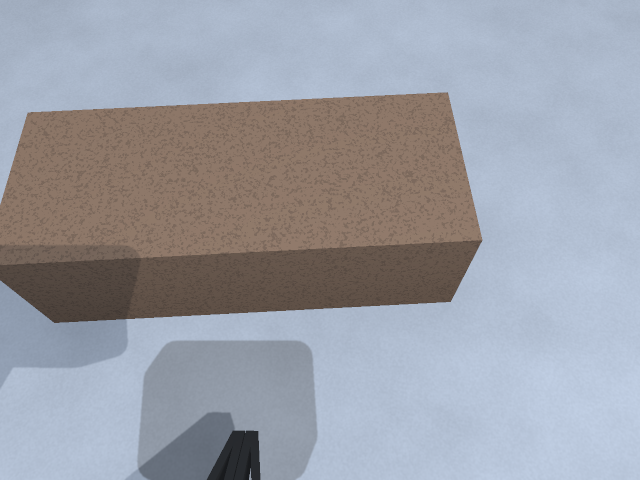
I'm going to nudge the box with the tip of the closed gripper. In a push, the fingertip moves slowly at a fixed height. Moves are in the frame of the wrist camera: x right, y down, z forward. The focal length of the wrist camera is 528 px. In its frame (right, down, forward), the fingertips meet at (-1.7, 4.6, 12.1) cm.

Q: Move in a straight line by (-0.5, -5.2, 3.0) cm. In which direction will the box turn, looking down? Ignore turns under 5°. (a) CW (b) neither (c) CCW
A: b

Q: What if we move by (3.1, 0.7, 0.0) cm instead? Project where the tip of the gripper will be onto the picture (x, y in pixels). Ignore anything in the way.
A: (381, 470)
